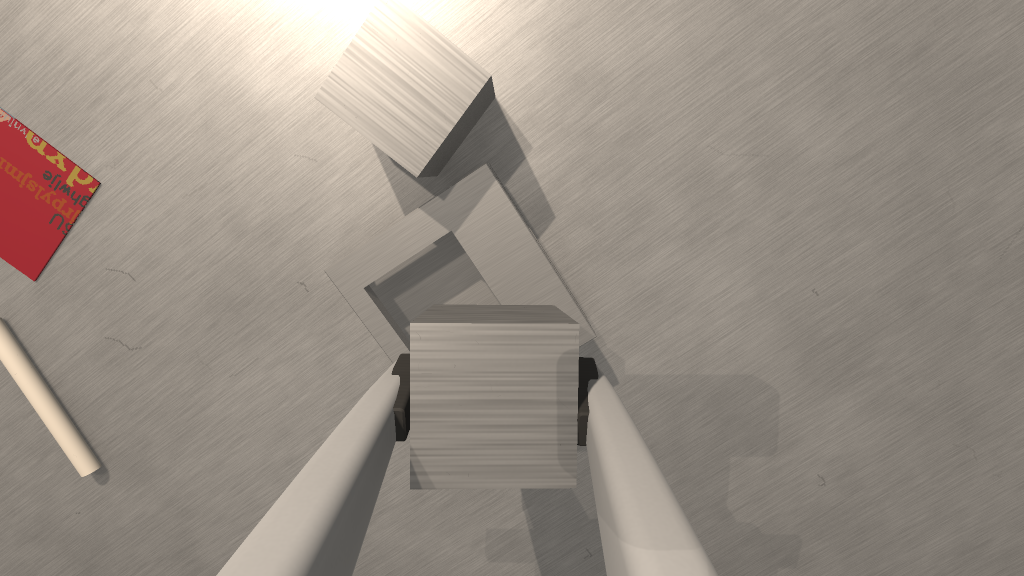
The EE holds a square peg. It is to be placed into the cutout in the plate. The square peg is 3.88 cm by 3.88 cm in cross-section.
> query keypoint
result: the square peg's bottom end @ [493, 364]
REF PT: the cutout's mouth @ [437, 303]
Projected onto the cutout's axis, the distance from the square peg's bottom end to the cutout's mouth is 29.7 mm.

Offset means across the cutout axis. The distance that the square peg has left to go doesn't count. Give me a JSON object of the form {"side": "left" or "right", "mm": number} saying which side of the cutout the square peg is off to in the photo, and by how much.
{"side": "right", "mm": 24.6}

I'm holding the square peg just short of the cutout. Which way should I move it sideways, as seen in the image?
Left.

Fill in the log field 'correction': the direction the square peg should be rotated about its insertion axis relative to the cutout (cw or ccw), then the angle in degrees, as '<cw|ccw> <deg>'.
ccw 34

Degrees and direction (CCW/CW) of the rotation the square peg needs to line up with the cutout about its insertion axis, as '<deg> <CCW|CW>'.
34 CCW

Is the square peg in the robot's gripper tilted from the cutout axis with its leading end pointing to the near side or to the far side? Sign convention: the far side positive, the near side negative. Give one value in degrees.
10

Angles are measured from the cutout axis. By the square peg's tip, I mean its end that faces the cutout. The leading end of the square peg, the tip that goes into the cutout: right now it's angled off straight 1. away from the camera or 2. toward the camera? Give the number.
1

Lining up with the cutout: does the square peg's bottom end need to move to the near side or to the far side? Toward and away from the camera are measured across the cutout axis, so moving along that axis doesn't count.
Near side

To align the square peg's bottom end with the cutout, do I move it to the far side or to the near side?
Near side
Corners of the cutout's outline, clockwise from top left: [363, 288], [451, 230], [510, 318], [424, 371]
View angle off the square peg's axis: 12 degrees
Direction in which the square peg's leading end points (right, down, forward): [-0.04, -0.06, 1.00]
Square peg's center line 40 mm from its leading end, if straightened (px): [488, 424]
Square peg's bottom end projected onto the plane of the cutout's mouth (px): [496, 335]
